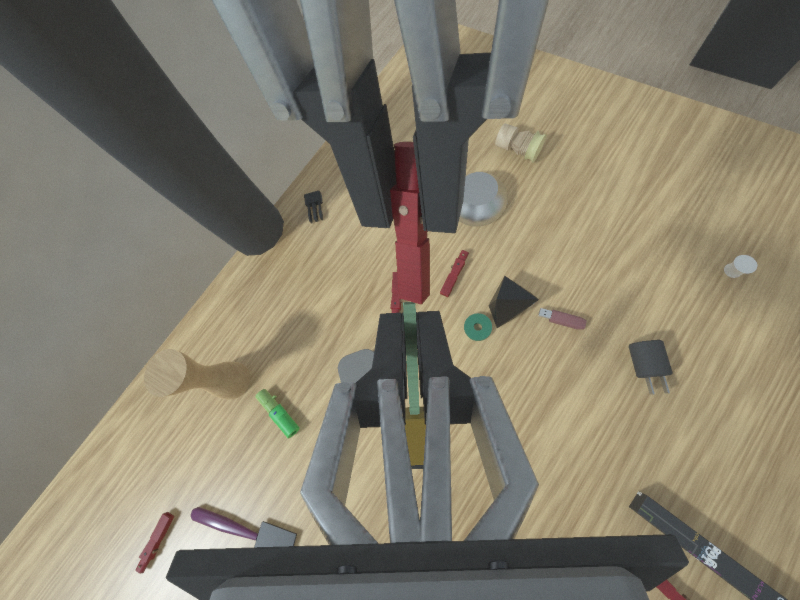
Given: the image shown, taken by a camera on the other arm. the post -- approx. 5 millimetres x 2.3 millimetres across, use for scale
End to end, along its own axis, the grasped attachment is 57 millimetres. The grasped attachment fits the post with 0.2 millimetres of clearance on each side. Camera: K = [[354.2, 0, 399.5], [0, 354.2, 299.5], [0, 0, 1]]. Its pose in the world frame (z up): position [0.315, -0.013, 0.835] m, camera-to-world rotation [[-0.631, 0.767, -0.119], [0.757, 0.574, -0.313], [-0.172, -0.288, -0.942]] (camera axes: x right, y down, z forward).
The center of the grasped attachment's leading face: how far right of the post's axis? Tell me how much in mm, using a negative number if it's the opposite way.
2.2
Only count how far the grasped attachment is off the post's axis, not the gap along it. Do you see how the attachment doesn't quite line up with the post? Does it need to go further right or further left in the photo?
It needs to go further left.
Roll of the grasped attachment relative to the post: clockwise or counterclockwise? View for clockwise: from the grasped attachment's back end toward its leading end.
clockwise
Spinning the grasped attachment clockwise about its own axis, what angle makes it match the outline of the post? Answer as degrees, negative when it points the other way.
-29.9
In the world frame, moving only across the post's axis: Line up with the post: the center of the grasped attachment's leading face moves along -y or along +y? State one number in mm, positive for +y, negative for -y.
-1.9
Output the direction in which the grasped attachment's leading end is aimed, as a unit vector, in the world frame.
[0.51, 0.32, -0.80]
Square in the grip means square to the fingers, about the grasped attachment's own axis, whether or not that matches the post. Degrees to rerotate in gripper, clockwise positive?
-13.2°
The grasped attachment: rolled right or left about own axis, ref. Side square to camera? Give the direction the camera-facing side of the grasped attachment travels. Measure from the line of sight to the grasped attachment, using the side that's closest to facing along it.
left
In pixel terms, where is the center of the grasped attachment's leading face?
(414, 296)
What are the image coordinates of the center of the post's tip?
(409, 303)
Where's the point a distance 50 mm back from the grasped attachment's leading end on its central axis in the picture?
(409, 168)
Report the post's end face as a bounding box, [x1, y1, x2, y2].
[404, 301, 414, 304]
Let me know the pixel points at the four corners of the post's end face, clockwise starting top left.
(404, 302), (414, 301), (414, 303), (404, 304)
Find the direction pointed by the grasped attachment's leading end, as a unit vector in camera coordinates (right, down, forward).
[0.05, 0.80, 0.59]
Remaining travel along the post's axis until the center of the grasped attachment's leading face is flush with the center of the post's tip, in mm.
3.4 mm
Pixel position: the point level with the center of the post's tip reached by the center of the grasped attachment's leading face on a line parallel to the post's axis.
(414, 303)
